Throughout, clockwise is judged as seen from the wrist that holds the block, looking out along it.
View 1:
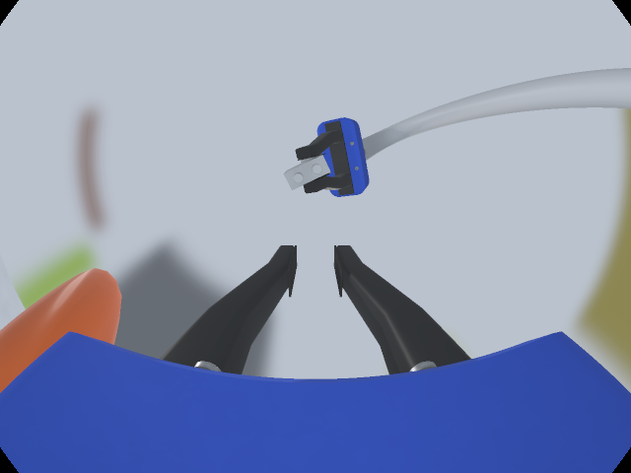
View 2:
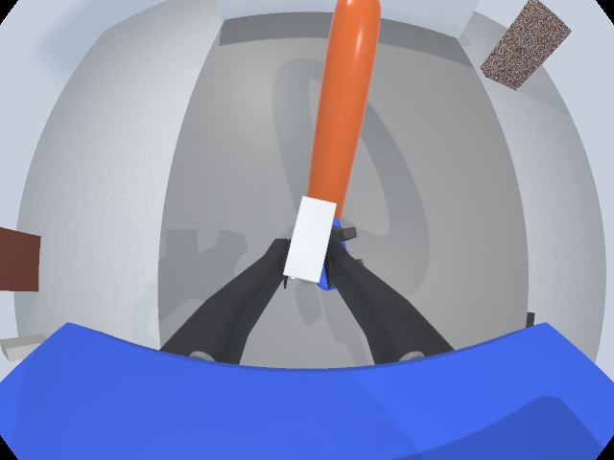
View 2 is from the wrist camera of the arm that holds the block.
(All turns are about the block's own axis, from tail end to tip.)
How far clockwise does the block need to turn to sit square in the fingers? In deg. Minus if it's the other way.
-13.2
